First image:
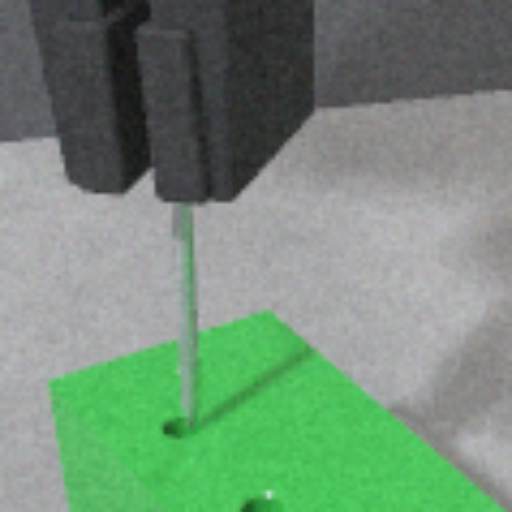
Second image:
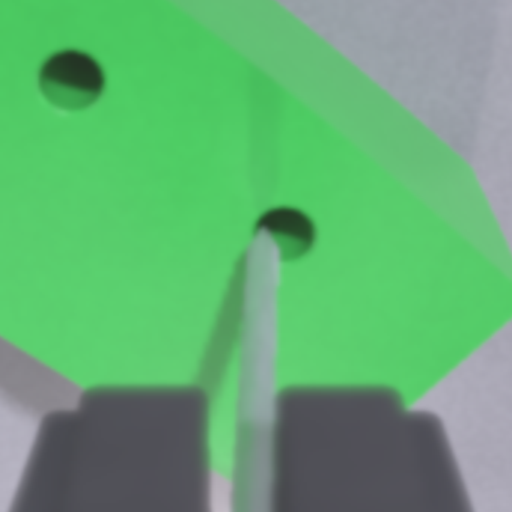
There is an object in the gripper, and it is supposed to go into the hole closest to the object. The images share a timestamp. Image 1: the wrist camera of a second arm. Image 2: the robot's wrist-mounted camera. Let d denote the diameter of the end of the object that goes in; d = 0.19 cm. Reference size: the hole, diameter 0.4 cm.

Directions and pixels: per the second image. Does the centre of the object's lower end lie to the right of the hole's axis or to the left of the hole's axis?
Left
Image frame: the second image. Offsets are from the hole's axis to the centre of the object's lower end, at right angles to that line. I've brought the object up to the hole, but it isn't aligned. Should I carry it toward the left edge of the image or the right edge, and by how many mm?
The right edge, 1.3 mm
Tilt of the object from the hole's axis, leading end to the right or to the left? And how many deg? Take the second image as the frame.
Right, 2°
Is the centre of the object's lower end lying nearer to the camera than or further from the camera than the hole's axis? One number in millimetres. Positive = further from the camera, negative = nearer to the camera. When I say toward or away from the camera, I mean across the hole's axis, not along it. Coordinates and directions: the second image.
-0.7
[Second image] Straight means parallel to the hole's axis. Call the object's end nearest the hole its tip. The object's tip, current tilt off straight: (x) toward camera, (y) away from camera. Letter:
x
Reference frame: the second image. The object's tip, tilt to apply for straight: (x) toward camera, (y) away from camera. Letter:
y
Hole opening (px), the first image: [182, 425]
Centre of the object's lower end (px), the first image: [192, 429]
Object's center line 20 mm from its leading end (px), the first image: [183, 244]
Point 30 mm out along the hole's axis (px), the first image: [147, 147]
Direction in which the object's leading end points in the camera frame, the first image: [-0.02, 0.85, 0.53]
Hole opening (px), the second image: [283, 236]
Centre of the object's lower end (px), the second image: [263, 228]
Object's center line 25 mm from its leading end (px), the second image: [252, 494]
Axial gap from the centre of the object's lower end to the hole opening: 0.2 mm
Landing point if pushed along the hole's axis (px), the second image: [263, 227]
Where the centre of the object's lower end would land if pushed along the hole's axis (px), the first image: [192, 430]
